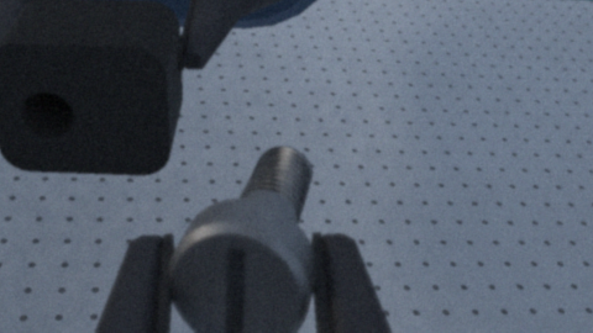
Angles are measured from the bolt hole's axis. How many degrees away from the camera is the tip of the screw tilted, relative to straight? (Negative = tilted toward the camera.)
9°
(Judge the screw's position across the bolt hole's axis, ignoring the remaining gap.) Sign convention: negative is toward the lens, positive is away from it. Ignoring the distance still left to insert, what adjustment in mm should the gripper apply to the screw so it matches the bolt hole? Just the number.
17.0
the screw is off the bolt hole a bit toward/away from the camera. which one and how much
toward, 17.0 mm
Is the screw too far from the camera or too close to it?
Too close to the camera, by 17.0 mm.
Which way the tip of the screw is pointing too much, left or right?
It points too much to the right.
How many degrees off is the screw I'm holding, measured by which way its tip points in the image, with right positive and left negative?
13°
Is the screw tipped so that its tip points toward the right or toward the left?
Its tip points toward the right.
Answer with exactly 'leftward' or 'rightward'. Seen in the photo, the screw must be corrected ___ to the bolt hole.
leftward
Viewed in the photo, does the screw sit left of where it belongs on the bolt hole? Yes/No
No
